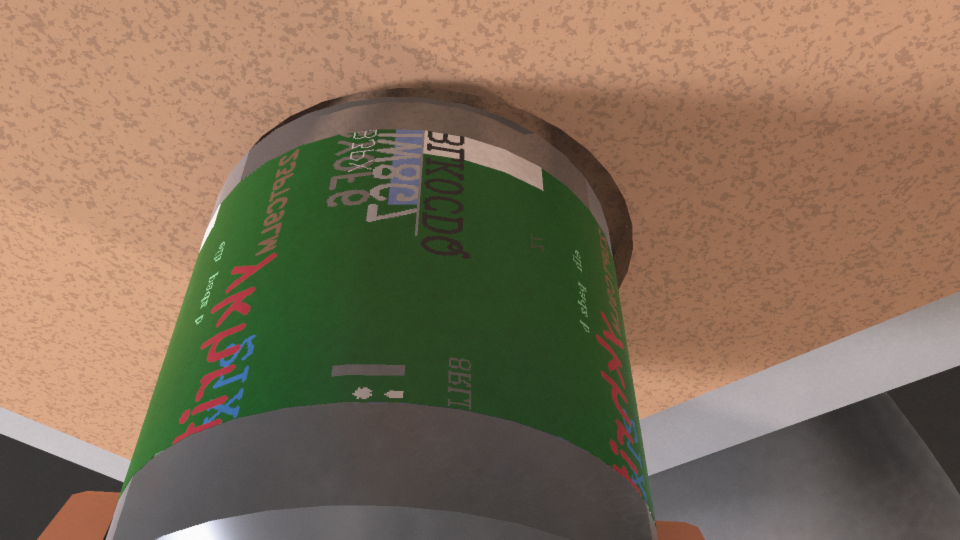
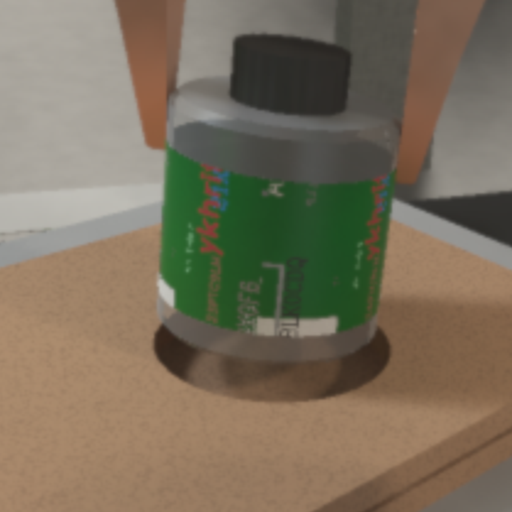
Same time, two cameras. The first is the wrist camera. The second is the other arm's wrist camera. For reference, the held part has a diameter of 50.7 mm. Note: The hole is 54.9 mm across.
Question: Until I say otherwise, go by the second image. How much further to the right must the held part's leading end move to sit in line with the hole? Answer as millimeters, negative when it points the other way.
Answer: 1.6
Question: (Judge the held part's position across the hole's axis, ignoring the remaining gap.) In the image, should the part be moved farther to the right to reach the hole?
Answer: Yes
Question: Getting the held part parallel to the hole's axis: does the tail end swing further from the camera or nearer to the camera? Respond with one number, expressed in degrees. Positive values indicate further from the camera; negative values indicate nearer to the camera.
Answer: -4
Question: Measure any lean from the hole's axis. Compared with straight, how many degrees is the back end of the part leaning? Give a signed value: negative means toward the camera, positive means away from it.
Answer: +4°
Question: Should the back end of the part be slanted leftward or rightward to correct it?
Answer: It should be slanted leftward.
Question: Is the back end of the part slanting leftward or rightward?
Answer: It slants rightward.
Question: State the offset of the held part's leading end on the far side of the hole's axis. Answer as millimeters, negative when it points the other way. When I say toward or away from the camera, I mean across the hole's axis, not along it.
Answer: 3.4
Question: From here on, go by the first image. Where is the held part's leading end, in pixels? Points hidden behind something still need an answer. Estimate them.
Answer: (413, 252)
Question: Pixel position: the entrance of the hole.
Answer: (429, 251)
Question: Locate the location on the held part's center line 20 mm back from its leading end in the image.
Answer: (404, 373)
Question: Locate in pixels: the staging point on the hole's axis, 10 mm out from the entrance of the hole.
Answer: (422, 309)
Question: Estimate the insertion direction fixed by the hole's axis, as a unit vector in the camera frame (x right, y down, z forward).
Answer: [0.04, -0.76, 0.65]
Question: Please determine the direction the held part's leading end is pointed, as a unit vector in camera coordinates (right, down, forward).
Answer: [0.00, -0.71, 0.70]
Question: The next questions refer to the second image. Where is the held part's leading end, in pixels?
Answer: (267, 323)
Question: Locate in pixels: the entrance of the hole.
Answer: (273, 343)
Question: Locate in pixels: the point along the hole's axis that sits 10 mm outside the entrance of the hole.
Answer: (275, 304)
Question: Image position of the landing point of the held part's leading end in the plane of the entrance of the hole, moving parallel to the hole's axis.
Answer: (267, 335)
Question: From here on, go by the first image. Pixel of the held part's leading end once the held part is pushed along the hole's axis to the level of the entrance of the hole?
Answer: (415, 233)
